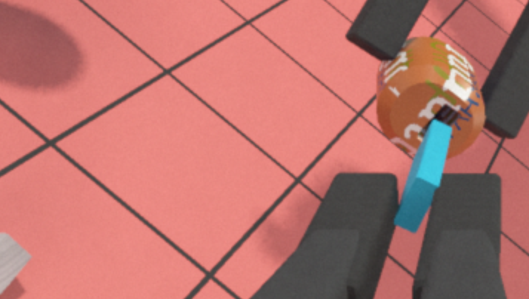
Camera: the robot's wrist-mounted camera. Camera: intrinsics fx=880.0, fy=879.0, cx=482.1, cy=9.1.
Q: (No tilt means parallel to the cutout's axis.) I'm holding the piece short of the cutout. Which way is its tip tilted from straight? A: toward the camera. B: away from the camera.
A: B
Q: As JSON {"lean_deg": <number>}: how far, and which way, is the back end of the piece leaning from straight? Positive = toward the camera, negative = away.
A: {"lean_deg": 9}
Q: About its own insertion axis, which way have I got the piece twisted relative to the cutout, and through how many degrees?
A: Counterclockwise, through 14 degrees.
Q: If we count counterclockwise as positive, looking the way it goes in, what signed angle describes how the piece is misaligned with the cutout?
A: 14°
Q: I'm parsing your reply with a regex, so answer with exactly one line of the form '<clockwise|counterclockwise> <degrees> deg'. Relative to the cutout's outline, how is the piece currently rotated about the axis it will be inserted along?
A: counterclockwise 14 deg
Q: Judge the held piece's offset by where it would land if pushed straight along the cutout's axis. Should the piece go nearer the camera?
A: No
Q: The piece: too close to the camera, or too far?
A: Too close
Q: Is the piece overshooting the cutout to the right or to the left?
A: left
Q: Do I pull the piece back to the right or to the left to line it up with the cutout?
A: right
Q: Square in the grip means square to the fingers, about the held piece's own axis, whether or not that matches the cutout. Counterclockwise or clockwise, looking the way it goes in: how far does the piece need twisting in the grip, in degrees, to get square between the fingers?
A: counterclockwise, 27 degrees
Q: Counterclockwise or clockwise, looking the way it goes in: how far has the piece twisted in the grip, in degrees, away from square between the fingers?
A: clockwise, 27 degrees
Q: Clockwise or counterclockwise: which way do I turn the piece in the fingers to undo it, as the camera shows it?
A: counterclockwise
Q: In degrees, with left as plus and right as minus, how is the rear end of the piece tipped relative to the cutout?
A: +8°
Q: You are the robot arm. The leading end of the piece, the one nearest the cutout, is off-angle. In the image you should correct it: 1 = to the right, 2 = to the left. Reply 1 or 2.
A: 2
